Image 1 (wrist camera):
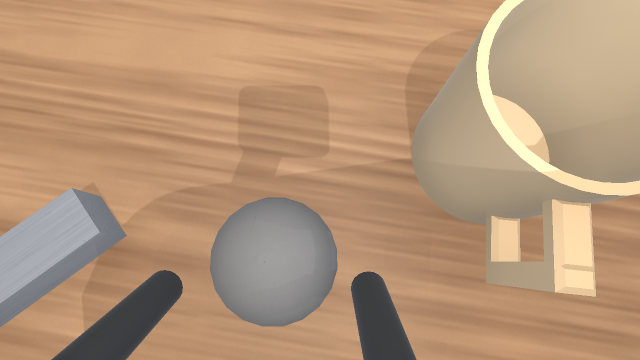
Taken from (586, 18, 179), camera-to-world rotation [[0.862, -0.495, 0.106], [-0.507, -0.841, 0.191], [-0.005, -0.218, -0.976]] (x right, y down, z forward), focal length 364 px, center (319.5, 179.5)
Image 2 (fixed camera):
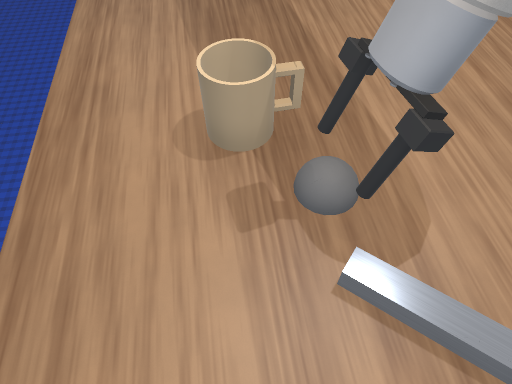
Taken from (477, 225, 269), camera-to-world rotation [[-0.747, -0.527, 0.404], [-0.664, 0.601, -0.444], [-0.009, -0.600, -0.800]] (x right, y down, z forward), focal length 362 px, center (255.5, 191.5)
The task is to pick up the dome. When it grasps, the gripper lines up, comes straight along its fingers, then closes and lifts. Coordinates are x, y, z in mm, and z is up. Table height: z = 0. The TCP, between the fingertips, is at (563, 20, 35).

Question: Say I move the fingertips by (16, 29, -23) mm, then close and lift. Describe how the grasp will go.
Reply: It slips out as the fingers close.

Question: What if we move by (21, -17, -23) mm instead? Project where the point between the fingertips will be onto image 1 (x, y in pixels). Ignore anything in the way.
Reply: (334, 292)

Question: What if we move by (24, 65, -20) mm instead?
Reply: (251, 135)
